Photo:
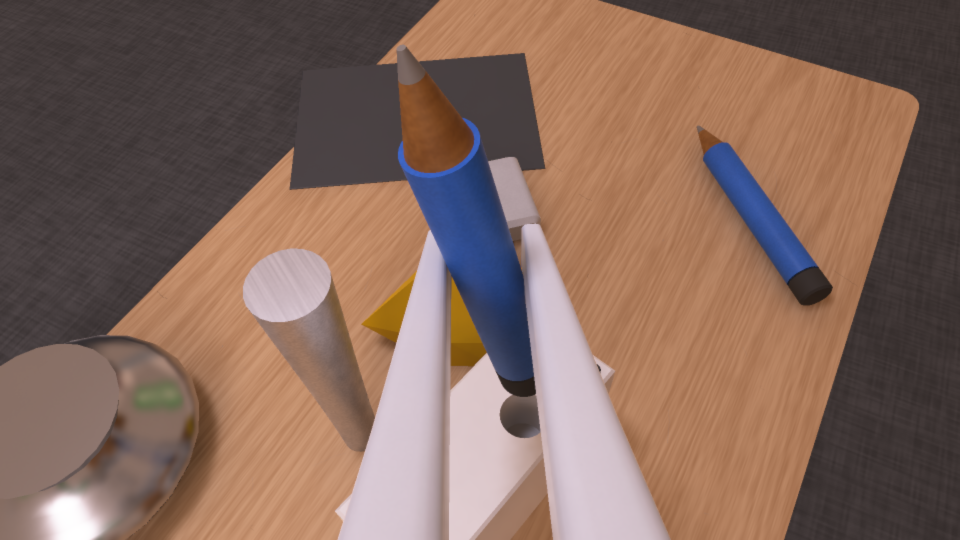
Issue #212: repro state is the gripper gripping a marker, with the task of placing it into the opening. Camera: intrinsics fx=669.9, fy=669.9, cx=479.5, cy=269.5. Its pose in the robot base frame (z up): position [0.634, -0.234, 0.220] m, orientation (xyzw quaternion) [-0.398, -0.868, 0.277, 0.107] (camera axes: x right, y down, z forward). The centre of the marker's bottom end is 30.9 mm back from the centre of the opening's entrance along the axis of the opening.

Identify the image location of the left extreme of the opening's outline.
x=499, y=413
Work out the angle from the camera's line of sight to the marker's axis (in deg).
27.7
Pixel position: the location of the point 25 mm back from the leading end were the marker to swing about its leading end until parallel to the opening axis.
x=527, y=331
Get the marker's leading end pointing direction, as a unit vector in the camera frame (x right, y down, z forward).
[0.22, 0.56, 0.80]
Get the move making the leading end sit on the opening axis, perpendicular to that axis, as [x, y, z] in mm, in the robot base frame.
[-0.2, -0.2, 0.0]
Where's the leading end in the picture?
x=525, y=373
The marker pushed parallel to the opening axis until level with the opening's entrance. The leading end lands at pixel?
x=523, y=415
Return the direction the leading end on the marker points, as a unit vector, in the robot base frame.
[-0.11, 0.15, -0.98]
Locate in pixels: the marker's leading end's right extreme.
x=548, y=373
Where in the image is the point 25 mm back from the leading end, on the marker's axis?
x=509, y=331
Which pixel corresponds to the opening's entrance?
x=523, y=414
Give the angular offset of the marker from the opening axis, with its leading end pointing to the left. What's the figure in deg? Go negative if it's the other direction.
-10.8
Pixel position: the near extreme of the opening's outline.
x=522, y=438
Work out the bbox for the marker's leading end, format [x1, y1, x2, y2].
[503, 353, 548, 395]
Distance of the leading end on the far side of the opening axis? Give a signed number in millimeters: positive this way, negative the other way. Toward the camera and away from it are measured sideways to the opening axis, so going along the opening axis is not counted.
0
